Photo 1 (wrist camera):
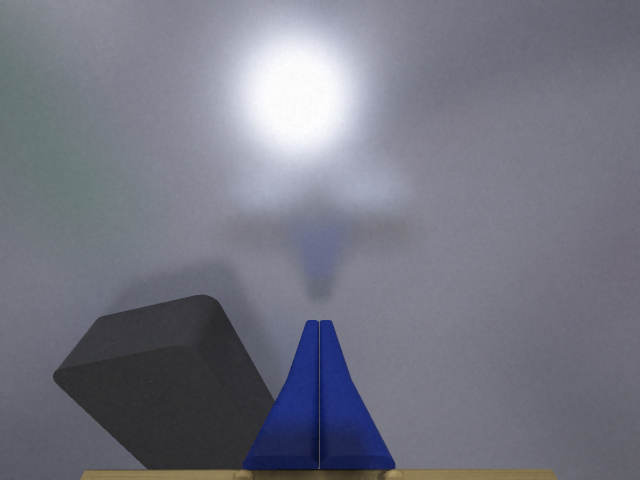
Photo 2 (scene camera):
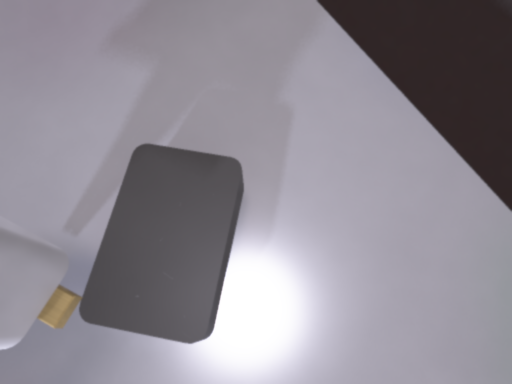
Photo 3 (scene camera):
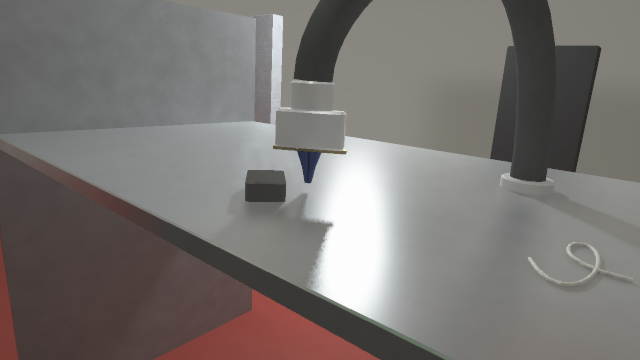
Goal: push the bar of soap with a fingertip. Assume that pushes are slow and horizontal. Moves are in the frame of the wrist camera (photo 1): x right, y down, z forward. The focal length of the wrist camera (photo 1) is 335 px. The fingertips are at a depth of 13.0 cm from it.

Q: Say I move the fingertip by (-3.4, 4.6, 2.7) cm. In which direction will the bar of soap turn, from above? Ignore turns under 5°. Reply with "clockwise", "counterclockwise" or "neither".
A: clockwise
